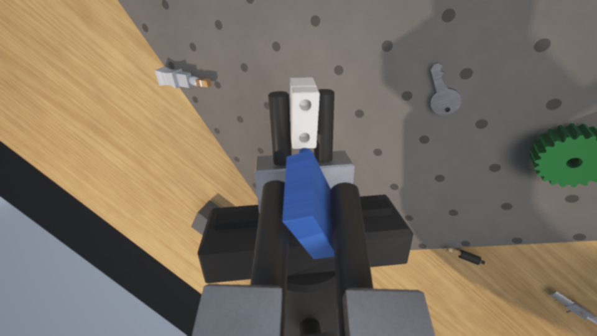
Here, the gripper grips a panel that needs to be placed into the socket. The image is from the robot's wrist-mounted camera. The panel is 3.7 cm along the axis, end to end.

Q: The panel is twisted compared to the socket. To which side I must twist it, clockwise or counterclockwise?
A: Clockwise
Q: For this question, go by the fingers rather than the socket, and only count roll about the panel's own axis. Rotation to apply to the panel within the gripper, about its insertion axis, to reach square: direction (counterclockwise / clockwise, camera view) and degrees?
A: clockwise, 23°
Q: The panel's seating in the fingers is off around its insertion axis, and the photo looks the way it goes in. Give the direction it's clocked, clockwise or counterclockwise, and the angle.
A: counterclockwise, 23°
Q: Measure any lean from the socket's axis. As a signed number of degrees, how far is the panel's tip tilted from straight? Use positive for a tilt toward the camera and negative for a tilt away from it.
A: +11°
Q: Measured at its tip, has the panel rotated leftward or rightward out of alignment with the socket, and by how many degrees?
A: Rightward, 9°
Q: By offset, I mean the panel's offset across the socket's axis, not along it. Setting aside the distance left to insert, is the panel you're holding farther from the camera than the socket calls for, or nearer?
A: Farther
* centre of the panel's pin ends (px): (312, 164)
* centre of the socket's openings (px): (305, 122)
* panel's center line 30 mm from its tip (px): (312, 224)
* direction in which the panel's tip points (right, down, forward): [0.02, -0.76, 0.66]
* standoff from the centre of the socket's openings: 27.6 mm
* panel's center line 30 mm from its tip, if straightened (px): (323, 213)
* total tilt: 15°
